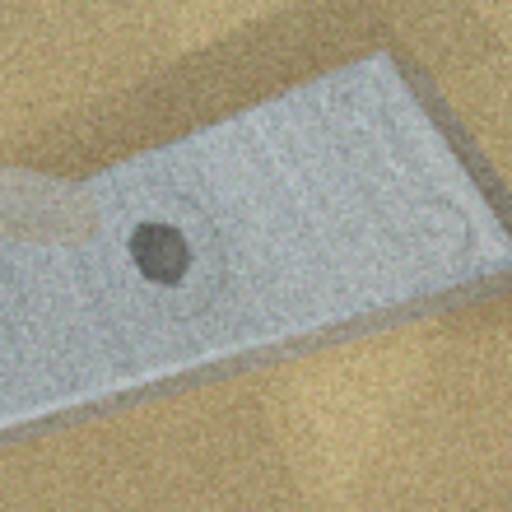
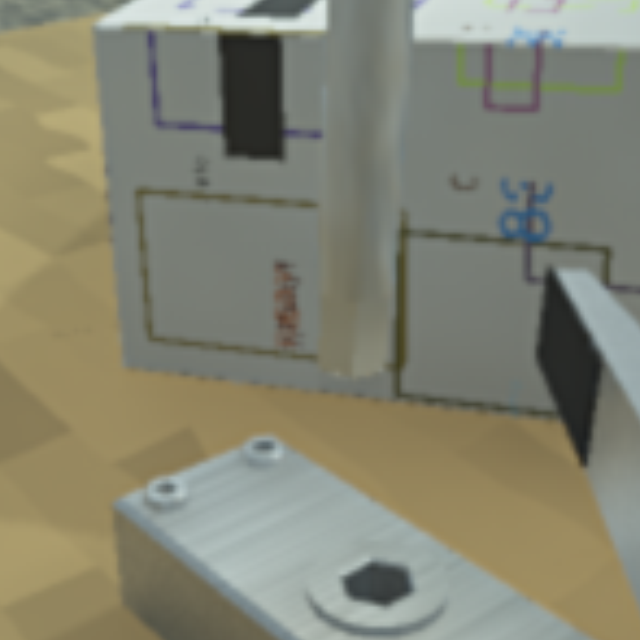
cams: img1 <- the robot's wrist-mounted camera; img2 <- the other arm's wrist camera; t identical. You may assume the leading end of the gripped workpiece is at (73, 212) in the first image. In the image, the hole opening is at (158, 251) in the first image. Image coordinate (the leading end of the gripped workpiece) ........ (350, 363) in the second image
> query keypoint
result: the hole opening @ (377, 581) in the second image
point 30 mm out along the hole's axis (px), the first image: (45, 227)
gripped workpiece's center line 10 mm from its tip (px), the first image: (27, 205)
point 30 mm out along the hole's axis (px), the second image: (378, 361)
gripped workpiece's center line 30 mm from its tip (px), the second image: (364, 110)
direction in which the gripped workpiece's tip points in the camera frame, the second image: [-0.02, 0.89, 0.46]
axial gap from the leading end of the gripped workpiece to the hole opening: 29 mm
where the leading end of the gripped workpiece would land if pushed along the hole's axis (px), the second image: (352, 570)
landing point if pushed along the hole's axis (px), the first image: (179, 236)

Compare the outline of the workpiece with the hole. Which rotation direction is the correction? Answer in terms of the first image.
Counterclockwise

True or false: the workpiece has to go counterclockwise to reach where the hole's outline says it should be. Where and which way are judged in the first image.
True.

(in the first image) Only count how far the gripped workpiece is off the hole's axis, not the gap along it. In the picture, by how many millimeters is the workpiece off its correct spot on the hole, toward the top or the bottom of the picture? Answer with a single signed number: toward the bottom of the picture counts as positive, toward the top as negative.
-3 mm

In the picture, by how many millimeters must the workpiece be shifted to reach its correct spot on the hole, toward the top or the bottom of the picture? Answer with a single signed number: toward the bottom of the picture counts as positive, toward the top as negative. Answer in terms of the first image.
+3 mm

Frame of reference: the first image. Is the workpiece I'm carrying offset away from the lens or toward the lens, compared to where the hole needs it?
It's offset toward the lens.

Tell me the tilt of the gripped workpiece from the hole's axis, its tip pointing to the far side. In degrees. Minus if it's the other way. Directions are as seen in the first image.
-2.5

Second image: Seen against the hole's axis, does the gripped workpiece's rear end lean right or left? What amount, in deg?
right, 3.3°

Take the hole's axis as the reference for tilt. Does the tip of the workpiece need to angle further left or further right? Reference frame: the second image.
Further right
